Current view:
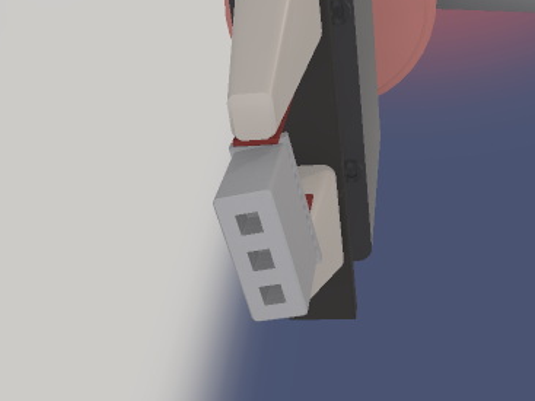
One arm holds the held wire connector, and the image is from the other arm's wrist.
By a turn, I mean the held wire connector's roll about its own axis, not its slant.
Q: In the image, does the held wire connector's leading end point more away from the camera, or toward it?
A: toward
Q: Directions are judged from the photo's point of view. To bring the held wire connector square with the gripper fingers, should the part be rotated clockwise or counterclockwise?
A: clockwise
